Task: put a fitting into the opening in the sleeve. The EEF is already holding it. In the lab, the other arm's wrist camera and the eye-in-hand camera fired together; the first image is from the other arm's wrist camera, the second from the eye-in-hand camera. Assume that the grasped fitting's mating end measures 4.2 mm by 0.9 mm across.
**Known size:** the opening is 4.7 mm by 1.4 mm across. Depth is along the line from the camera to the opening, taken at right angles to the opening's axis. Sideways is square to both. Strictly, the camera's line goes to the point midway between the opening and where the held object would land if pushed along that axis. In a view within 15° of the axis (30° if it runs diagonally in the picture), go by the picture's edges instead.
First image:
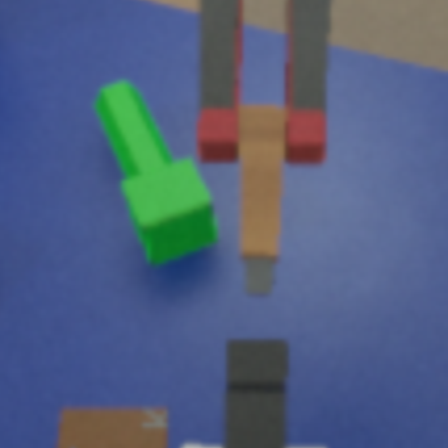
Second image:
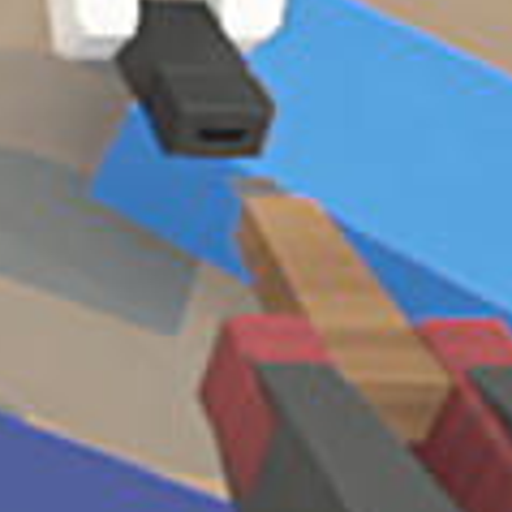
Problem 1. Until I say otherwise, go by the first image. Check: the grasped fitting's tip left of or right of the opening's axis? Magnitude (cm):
0.00 cm

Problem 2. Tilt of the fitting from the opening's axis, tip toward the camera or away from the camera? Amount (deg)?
0°
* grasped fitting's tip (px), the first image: (258, 294)
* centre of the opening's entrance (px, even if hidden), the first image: (257, 343)
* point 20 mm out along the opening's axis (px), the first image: (260, 217)
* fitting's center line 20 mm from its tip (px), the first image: (261, 171)
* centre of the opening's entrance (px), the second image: (221, 135)
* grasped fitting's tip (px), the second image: (248, 180)
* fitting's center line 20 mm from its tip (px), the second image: (331, 322)
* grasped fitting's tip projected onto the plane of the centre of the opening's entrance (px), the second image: (221, 135)
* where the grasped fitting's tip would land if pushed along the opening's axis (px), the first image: (257, 343)
